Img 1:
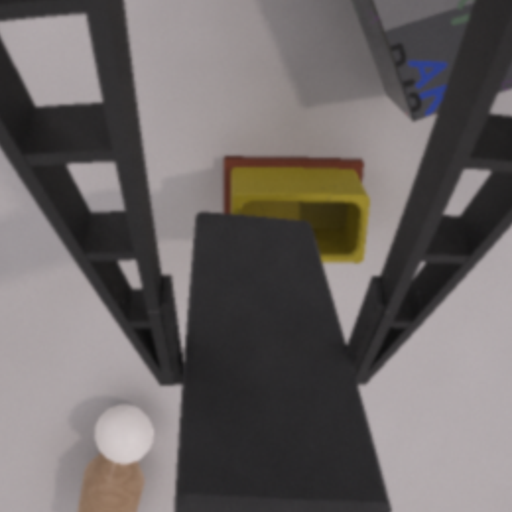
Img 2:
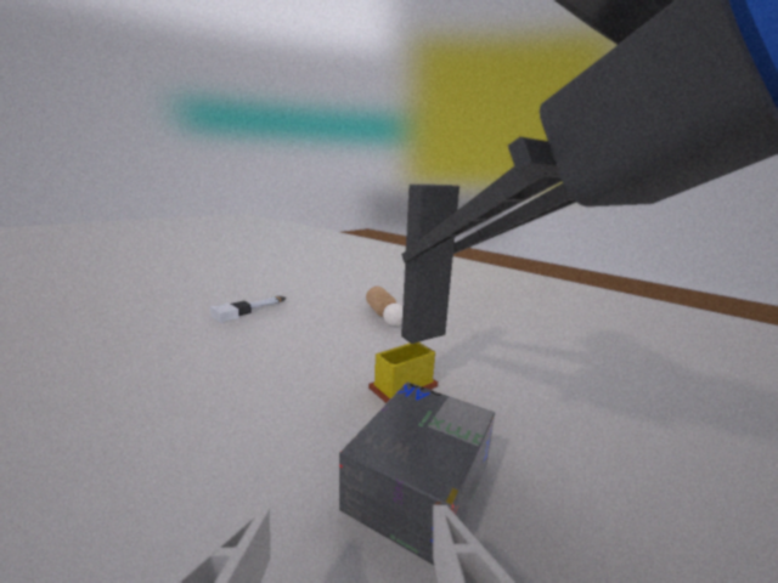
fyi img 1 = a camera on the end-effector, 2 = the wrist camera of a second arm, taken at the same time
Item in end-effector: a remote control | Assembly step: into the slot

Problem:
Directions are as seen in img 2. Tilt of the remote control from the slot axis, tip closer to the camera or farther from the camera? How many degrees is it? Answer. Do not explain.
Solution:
0 deg

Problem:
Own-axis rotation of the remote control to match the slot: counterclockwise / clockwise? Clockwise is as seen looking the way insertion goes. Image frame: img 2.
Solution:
Counterclockwise

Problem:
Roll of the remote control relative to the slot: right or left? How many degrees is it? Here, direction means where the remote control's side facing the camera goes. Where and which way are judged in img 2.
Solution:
Left, 6 deg

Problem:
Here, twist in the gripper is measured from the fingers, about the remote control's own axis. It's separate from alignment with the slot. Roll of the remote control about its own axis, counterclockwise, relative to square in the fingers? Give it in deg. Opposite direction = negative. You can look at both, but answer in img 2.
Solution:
-6

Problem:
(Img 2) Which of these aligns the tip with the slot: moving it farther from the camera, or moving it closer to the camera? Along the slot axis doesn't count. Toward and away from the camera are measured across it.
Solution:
Closer

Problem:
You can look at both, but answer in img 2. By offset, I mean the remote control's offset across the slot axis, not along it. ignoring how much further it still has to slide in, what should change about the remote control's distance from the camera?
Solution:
make it closer
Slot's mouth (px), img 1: (300,229)
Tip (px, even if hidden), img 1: (251,238)
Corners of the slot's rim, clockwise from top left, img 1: (240,201), (361,203), (356,256), (240,255)
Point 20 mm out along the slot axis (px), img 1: (307,258)
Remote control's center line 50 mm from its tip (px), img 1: (261,332)
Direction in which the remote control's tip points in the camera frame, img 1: [-0.05, -0.58, 0.81]
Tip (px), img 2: (423,336)
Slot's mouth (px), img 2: (405,352)
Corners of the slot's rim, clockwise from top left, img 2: (379,354), (416,342), (432,351), (393,364)
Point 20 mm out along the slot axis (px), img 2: (407,327)
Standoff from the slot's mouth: 10.1 mm
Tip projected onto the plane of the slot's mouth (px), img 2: (422,348)
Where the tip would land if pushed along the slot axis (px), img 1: (250,224)

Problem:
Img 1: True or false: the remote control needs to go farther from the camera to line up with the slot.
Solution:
True

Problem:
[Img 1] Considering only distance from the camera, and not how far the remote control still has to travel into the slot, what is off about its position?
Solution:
It is too close to the camera
